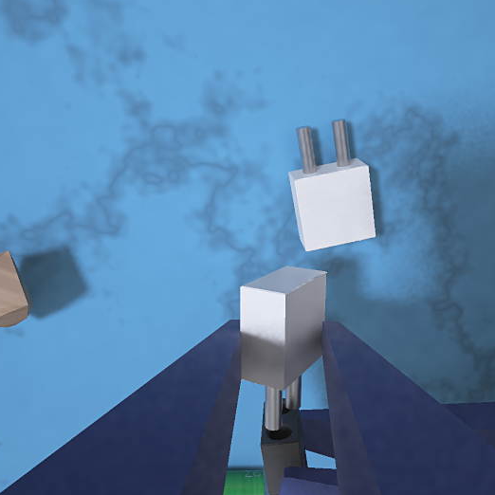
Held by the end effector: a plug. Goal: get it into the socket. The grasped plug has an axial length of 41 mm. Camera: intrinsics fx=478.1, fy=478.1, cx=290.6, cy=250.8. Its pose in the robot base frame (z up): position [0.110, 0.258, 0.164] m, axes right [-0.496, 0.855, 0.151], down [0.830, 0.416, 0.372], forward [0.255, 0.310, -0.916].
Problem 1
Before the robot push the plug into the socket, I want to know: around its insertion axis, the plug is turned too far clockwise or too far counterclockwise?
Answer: Too far clockwise
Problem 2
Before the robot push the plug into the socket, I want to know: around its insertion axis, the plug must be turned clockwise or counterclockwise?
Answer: Counterclockwise
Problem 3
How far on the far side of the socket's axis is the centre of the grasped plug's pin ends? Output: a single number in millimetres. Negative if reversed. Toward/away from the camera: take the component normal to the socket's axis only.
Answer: -2
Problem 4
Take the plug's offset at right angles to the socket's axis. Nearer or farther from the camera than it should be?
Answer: nearer
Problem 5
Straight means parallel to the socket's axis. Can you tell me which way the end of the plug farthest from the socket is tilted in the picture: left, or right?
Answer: Right
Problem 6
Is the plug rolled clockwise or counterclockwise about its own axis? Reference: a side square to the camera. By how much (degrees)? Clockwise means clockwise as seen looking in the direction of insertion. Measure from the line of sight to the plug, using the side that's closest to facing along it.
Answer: 28° clockwise
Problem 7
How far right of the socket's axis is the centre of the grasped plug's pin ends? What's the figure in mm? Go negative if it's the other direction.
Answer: 1
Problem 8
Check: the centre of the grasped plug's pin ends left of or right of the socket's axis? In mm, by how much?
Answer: 1 mm right
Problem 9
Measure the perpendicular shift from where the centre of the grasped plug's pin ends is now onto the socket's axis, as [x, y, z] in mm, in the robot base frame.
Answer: [1.0, -0.7, -2.2]
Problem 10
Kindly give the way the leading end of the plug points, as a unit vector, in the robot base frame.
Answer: [0.87, 0.46, 0.16]
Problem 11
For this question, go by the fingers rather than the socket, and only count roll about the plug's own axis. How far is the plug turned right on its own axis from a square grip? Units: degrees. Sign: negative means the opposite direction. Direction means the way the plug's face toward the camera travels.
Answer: -28
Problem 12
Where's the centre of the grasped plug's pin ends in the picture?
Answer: [283, 415]
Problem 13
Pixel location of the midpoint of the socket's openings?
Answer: [280, 418]
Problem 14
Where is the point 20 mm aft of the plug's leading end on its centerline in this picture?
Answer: [284, 350]
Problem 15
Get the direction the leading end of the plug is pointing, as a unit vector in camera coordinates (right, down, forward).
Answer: [-0.02, 0.98, 0.21]
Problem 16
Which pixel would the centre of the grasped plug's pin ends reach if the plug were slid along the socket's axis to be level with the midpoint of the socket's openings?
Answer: [284, 422]
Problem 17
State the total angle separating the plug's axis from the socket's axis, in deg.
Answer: 9
